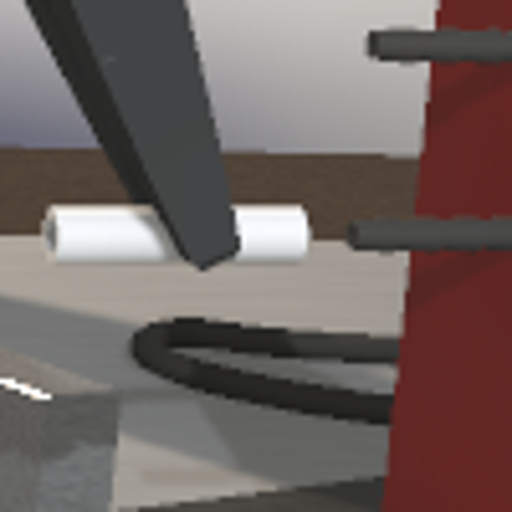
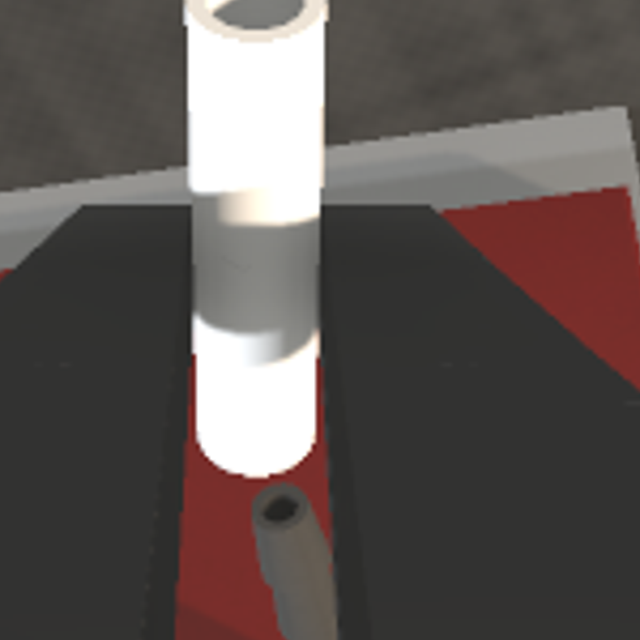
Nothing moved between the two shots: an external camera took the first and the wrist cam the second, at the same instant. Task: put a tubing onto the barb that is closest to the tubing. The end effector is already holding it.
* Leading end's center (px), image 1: (300, 234)
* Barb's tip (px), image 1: (352, 235)
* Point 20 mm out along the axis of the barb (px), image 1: (225, 236)
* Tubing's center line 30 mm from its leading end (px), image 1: (91, 236)
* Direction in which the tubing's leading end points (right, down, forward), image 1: [0.97, -0.01, 0.23]
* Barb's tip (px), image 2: (279, 507)
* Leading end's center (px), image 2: (256, 432)
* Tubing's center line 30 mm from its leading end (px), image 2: (255, 79)
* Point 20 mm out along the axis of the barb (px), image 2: (221, 313)
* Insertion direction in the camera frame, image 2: [0.19, 0.74, 0.65]
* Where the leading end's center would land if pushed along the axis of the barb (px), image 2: (278, 508)
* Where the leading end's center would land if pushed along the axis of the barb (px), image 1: (352, 234)

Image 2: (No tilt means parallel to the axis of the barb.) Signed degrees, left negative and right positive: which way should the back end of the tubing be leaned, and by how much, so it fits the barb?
-11°

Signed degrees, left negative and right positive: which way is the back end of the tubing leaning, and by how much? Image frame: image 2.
+11°

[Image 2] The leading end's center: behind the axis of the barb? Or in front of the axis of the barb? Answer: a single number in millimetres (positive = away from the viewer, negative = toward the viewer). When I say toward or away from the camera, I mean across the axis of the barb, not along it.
-0.1

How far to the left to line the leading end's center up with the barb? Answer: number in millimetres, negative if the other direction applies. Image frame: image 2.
-0.1
